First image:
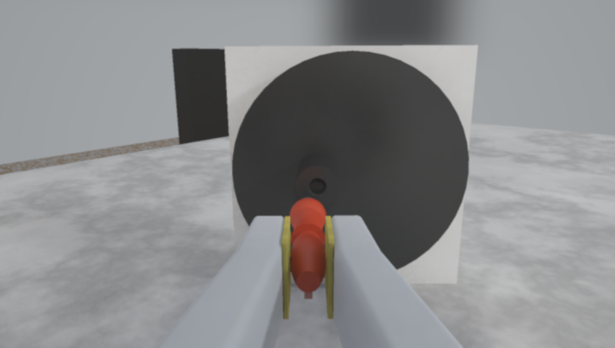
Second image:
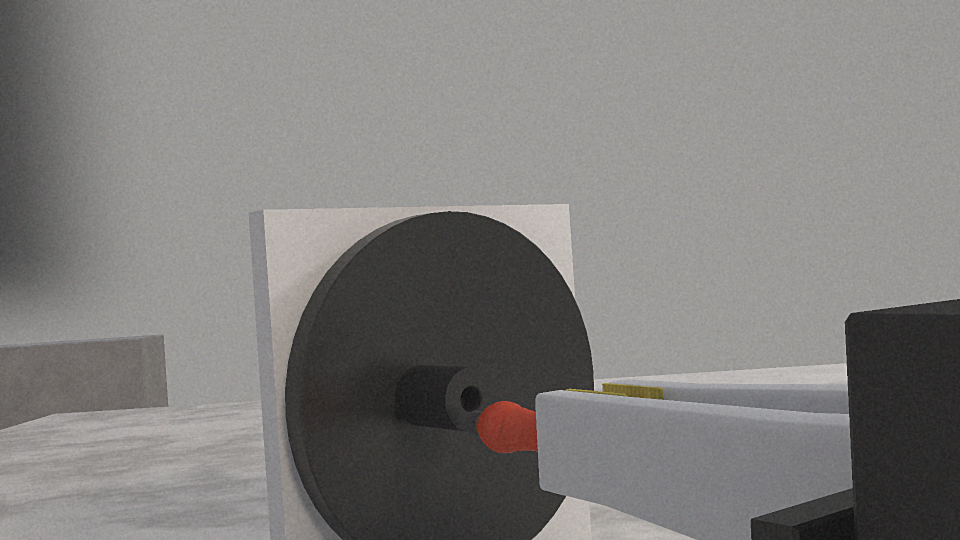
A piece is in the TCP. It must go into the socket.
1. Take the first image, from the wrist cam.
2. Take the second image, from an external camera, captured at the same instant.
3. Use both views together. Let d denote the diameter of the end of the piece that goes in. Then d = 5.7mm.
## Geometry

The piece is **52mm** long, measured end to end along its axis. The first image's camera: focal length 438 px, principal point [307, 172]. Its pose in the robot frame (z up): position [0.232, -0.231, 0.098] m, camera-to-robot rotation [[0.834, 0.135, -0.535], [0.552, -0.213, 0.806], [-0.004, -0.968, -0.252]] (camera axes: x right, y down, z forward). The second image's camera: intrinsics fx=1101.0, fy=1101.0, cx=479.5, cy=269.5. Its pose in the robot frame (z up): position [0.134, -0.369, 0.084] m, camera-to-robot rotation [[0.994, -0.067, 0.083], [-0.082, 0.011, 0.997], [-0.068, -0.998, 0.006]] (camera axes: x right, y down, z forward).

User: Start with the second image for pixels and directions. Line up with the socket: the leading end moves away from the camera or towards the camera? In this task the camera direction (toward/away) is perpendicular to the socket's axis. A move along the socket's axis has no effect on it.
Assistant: away

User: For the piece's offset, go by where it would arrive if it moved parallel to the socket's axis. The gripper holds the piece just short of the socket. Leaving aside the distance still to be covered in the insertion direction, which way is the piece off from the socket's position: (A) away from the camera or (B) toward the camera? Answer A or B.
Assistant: B

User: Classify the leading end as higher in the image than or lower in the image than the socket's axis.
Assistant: lower

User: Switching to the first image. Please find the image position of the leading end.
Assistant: [307, 204]

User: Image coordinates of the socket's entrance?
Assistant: [317, 186]

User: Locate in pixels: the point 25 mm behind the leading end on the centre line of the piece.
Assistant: [308, 233]

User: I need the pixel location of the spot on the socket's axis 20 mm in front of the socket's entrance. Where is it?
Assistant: [318, 205]

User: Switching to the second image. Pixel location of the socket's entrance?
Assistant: [471, 399]

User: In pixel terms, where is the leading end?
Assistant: [474, 422]

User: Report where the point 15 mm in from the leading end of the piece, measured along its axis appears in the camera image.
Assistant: [515, 428]

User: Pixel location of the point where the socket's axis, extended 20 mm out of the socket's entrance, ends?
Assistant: [524, 403]

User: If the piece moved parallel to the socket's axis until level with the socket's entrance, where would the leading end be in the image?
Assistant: [461, 421]

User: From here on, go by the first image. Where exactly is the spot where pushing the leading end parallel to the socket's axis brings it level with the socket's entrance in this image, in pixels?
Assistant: [308, 199]
